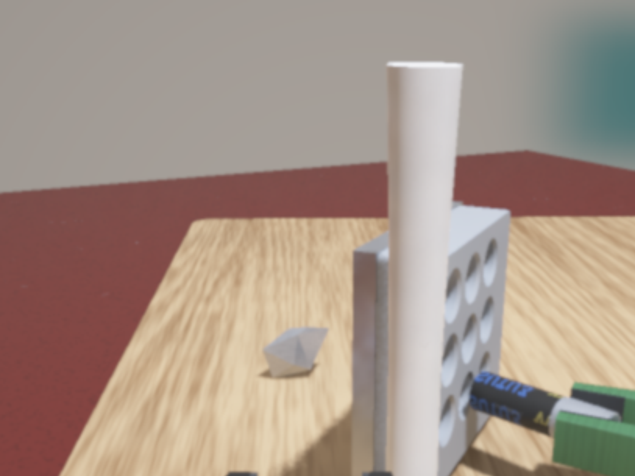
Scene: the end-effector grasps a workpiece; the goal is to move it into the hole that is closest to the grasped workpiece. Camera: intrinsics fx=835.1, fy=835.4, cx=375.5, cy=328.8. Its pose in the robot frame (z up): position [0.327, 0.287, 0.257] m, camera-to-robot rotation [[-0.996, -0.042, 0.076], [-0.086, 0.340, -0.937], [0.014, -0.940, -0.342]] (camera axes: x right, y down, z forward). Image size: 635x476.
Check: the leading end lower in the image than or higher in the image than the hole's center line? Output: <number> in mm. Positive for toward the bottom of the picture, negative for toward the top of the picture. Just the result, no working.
-2.7
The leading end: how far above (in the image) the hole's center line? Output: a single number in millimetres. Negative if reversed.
2.7
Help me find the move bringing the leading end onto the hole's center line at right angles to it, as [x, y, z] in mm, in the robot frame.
[1.6, 5.0, -0.5]
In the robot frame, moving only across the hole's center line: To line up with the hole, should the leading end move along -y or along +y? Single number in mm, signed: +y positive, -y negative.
5.0
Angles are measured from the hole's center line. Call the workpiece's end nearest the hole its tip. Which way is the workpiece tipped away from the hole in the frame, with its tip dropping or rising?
rising
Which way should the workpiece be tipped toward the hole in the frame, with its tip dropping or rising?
dropping
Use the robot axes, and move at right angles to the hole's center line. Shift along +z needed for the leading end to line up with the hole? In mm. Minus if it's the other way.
-0.5
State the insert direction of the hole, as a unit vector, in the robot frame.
[0.95, -0.31, 0.00]
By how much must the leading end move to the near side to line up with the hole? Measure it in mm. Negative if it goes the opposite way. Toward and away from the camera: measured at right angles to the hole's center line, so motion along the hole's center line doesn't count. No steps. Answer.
4.6
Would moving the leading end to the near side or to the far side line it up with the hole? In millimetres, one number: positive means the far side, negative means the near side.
-4.6
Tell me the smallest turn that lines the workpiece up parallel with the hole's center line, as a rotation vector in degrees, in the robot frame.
[0, -1, 20]
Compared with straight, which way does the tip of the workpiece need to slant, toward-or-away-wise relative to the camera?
Toward the camera
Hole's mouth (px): (466, 395)
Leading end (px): (480, 390)
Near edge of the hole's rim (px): (461, 394)
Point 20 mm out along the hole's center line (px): (523, 406)
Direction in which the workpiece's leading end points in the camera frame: [-0.74, -0.23, 0.64]
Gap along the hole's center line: 3.2 mm
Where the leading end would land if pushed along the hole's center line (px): (471, 388)
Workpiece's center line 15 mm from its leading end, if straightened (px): (522, 397)
